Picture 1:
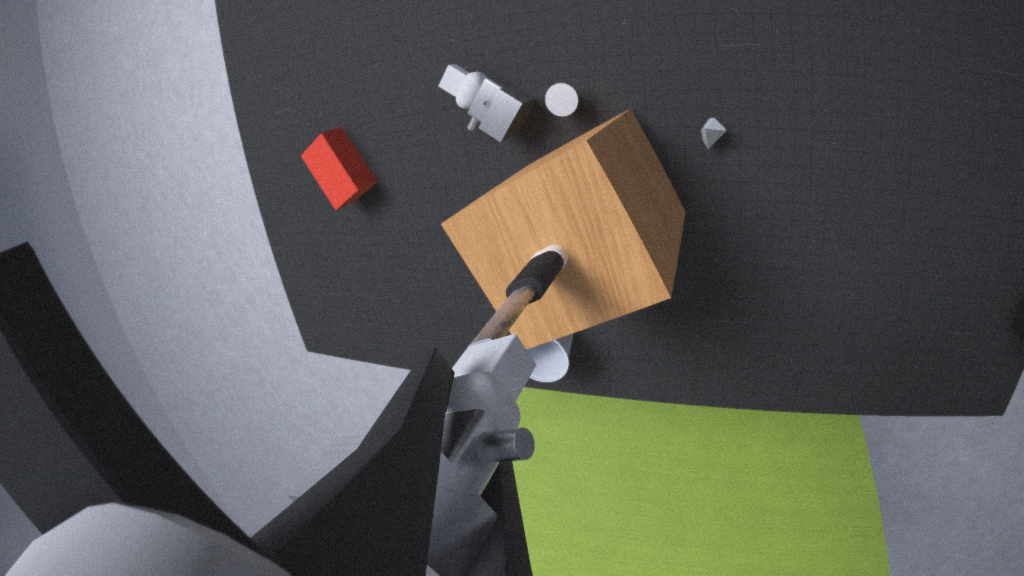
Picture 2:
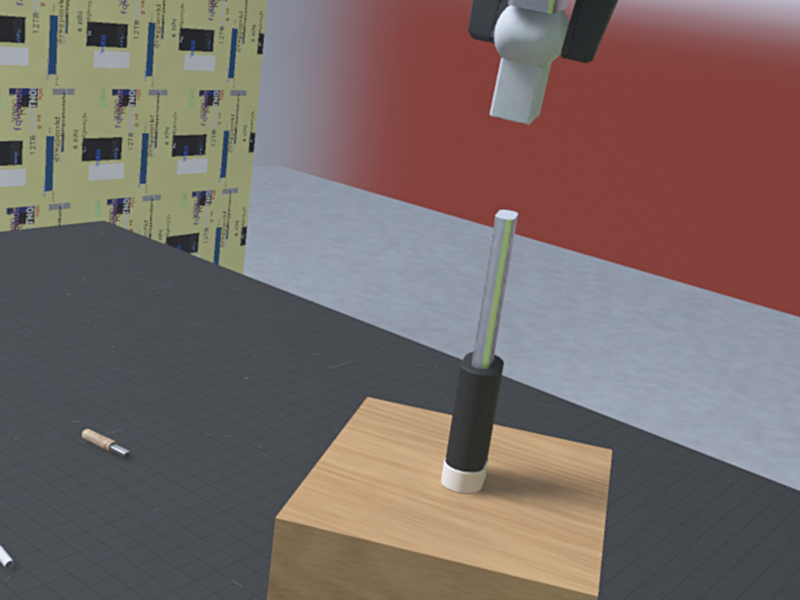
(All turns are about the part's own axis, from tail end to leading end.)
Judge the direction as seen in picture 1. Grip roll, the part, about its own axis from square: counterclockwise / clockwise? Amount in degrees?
Counterclockwise, 1°
